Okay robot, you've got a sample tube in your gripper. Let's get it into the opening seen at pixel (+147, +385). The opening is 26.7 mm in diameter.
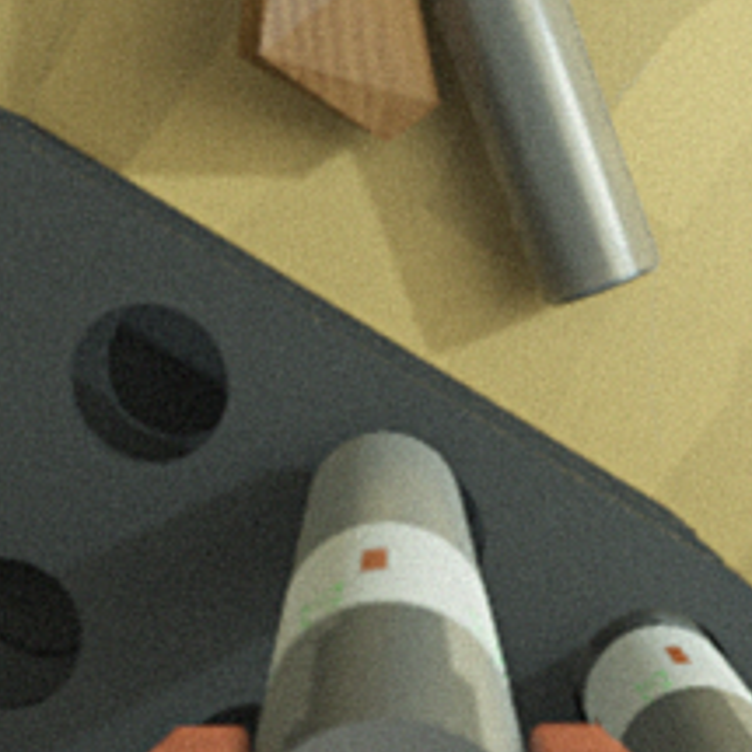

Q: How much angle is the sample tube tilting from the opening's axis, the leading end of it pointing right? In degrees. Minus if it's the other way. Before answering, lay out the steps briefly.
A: Leading end at [383, 505]
50 mm back along its center line: [385, 592]
If it were straight, that would be at [382, 578]
The difference has a component of 2.5 px right
At about 7.9 px/mm, that's 2.5 / 7.9 = 0.3 mm
Its back end leans asin(0.3 / 50) = 0° that way
Answer: 0
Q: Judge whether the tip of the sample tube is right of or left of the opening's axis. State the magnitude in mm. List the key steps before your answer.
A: Leading end at [383, 505], opening at [147, 385]
Gap along the axis ≈ 8.6 mm
Pushed straight in, it lands at [383, 495]
Its miss has a component of 234.6 px right
Scale that way ≈ 6.08 px/mm
Offset = 234.6 / 6.08 = 38.6 mm
Answer: 38.6 mm right
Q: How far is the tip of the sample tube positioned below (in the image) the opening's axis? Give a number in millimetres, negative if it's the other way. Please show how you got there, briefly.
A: Leading end at [383, 505], opening at [147, 385]
Gap along the axis ≈ 8.6 mm
Pushed straight in, it lands at [383, 495]
Its miss has a component of 110.4 px down in the image
Scale that way ≈ 6.02 px/mm
Offset = 110.4 / 6.02 = 18.3 mm
Answer: 18.3
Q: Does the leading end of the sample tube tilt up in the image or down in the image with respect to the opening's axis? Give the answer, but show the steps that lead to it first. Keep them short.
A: Leading end at [383, 505]
50 mm back along its center line: [385, 592]
If it were straight, that would be at [382, 578]
The difference has a component of 13.5 px down in the image
At about 7.69 px/mm, that's 13.5 / 7.69 = 1.8 mm
Its back end leans asin(1.8 / 50) = 2° that way, so its leading end points up in the image
Answer: up
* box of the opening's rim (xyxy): [66, 303, 228, 465]
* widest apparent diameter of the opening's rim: 165 px
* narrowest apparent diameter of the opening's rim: 159 px
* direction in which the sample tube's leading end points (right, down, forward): [-0.01, -0.21, 0.98]
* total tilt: 2°
